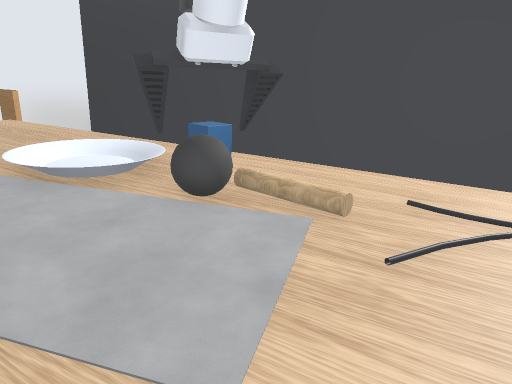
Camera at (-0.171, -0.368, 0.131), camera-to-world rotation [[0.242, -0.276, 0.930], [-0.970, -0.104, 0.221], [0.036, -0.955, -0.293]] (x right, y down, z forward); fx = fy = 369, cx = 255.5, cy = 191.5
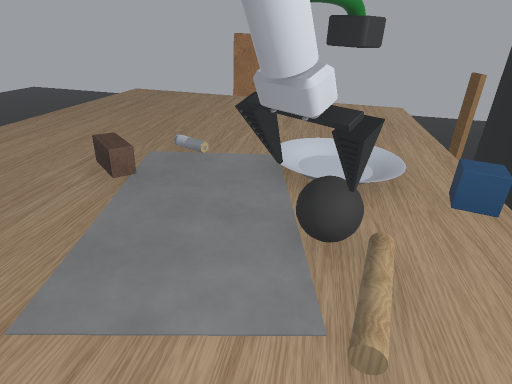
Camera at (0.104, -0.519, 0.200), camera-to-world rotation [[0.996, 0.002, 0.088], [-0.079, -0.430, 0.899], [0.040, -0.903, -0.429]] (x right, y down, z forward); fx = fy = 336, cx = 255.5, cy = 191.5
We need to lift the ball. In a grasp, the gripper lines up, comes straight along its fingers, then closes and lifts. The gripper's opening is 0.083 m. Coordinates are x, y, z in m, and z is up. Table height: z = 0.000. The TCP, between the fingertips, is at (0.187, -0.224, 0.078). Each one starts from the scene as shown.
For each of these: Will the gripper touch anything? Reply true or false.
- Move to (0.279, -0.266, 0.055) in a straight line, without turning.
true
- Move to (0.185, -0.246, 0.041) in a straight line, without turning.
false
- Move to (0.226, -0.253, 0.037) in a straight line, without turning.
true
